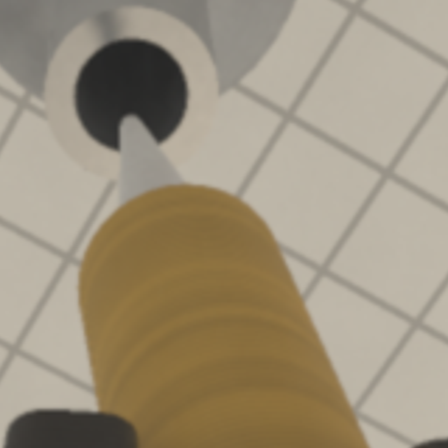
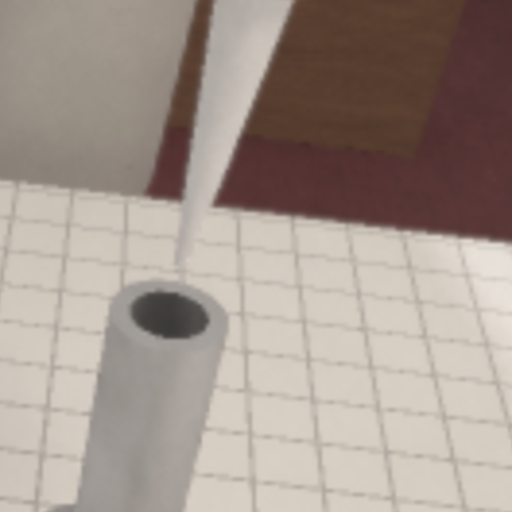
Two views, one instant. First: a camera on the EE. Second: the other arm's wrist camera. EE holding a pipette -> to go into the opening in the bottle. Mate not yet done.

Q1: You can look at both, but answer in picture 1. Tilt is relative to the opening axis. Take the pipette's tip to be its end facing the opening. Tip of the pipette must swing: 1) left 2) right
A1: 2

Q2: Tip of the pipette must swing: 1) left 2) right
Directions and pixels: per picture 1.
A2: 2
